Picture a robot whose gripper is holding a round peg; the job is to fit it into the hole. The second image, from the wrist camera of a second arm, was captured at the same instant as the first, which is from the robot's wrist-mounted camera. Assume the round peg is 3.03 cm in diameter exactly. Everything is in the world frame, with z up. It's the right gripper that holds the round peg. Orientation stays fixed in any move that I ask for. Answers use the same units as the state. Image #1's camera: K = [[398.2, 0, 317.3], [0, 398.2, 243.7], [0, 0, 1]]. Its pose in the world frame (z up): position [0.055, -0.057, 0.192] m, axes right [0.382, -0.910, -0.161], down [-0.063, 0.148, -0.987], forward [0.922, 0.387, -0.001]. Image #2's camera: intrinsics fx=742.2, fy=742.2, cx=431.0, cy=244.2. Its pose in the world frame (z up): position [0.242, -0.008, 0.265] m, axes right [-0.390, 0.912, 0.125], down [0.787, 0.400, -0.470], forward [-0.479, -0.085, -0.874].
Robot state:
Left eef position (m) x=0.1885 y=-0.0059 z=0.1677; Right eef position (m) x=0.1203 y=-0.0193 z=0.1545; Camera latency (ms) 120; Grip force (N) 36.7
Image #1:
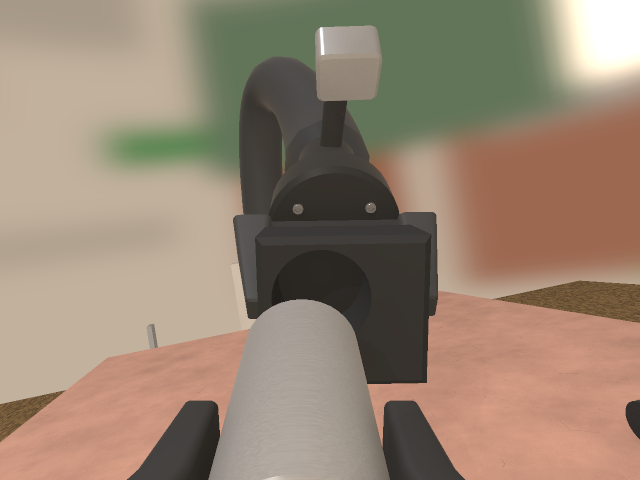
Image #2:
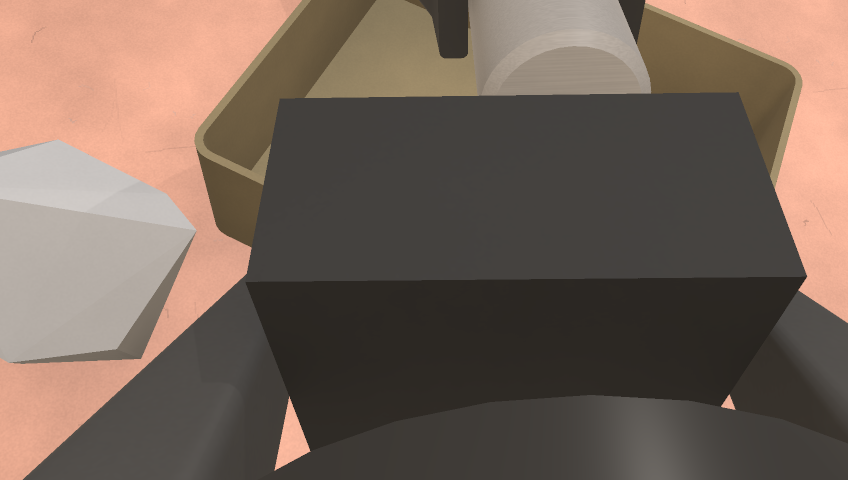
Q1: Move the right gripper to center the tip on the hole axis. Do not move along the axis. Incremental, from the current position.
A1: x=0.0017 y=-0.0066 z=0.0052
